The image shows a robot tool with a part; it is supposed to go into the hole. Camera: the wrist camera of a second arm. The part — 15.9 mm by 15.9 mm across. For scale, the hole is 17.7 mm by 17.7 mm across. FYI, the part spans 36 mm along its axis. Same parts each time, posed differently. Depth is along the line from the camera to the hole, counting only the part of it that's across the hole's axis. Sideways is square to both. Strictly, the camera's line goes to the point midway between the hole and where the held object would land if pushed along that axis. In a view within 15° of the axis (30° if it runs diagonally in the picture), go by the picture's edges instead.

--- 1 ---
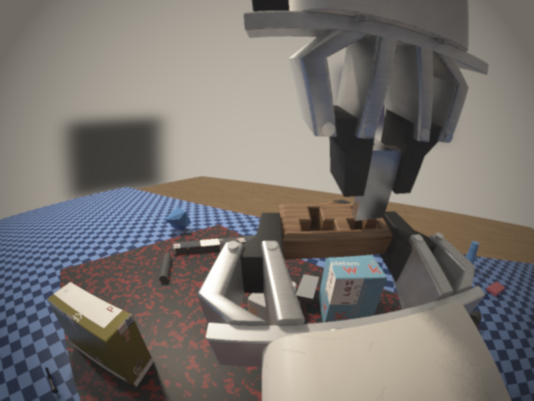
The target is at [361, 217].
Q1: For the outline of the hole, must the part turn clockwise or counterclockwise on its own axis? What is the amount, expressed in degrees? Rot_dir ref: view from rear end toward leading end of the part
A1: 2° clockwise
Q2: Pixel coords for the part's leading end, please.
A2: [363, 209]
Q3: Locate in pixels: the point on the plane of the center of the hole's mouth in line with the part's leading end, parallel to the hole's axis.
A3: [361, 216]
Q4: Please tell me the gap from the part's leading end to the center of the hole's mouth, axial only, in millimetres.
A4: 4.9

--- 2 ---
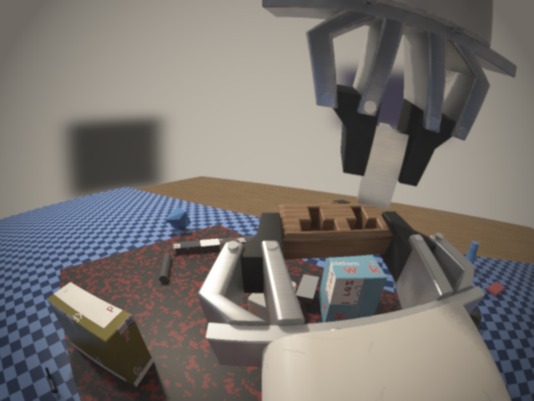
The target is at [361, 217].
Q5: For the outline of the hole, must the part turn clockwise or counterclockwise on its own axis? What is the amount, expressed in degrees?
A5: 19° counterclockwise
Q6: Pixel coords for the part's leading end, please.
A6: [371, 197]
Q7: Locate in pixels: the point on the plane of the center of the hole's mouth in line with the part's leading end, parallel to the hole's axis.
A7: [365, 216]
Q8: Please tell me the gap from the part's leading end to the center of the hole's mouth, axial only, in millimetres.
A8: 12.2

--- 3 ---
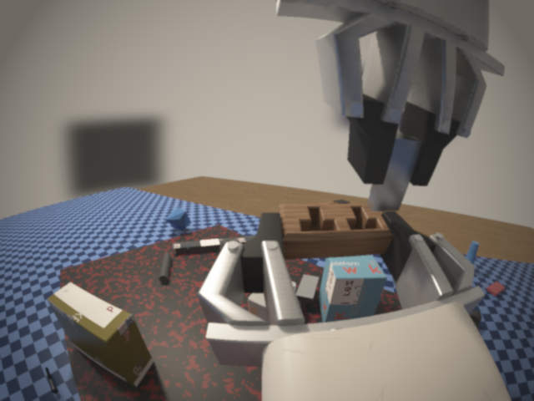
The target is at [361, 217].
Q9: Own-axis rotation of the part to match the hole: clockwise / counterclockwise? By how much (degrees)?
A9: 0°
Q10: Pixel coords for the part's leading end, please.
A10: [378, 201]
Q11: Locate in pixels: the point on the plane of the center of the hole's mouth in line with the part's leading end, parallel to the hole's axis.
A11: [372, 218]
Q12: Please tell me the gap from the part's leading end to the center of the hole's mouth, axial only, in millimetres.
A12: 11.2

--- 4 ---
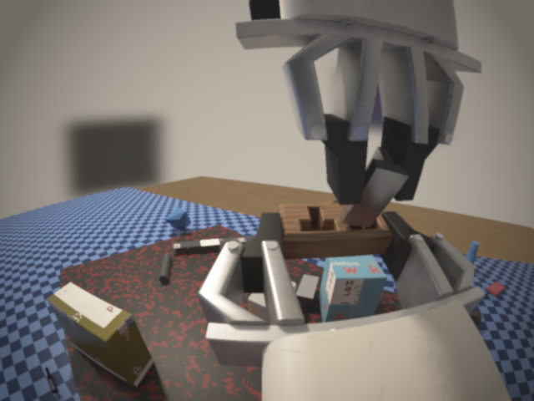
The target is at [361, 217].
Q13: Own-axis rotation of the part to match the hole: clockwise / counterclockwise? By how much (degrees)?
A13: 4° counterclockwise
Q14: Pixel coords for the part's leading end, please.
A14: [353, 212]
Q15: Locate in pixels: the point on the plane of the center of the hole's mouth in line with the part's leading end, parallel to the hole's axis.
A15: [351, 217]
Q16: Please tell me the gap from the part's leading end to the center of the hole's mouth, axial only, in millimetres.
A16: 3.2

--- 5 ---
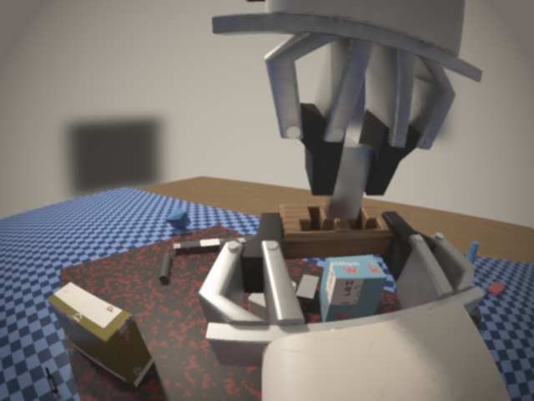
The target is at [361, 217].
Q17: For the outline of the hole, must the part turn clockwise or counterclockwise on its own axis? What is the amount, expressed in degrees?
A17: 1° counterclockwise
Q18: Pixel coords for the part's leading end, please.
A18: [338, 209]
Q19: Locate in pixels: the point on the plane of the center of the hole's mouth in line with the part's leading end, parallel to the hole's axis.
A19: [337, 213]
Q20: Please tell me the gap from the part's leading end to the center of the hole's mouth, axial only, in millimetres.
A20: 2.9

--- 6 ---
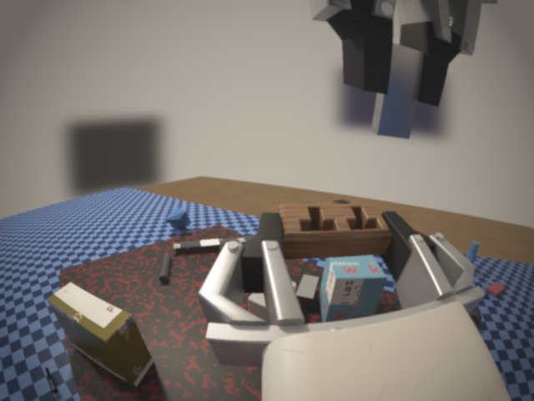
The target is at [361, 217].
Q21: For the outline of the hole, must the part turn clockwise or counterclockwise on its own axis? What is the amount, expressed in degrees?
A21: 0°
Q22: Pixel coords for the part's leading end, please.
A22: [384, 130]
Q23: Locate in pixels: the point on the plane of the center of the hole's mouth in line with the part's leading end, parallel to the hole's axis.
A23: [361, 217]
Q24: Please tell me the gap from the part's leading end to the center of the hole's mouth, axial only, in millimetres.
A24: 47.0

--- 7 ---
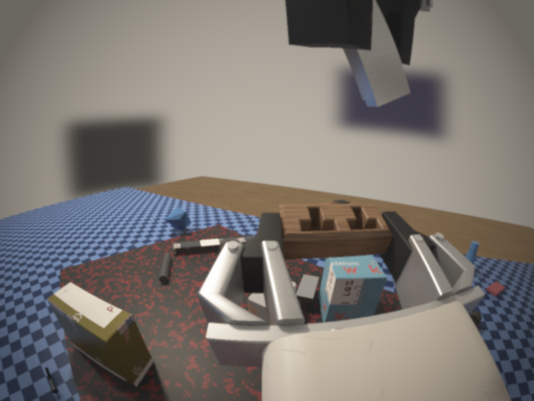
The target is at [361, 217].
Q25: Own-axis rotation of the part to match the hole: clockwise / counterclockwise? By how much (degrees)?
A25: 13° clockwise
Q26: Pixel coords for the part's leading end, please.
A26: [380, 98]
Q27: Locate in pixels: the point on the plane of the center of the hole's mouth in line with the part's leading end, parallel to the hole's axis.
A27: [348, 232]
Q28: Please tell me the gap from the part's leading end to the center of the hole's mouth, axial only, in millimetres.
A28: 61.5

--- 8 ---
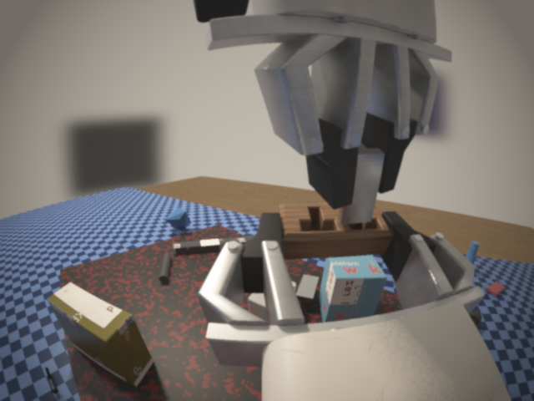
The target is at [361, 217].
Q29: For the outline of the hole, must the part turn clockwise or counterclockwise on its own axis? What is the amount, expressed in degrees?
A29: 1° counterclockwise
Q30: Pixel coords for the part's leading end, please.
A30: [351, 212]
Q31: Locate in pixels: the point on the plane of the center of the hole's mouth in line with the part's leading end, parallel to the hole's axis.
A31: [350, 217]
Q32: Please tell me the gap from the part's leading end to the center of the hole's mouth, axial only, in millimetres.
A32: 2.8
